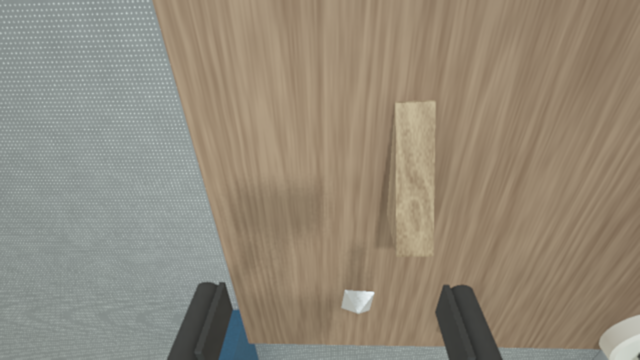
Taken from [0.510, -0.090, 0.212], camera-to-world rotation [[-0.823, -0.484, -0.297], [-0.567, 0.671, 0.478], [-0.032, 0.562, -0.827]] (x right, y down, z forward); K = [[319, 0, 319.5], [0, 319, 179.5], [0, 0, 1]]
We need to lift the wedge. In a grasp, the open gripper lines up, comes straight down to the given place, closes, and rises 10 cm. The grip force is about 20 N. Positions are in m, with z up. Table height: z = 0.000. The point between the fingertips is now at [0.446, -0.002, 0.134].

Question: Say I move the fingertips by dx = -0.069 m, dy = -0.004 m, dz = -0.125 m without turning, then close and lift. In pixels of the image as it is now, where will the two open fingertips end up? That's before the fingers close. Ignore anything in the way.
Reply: [354, 188] and [461, 188]

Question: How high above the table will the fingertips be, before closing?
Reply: 0.009 m

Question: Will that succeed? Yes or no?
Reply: Yes
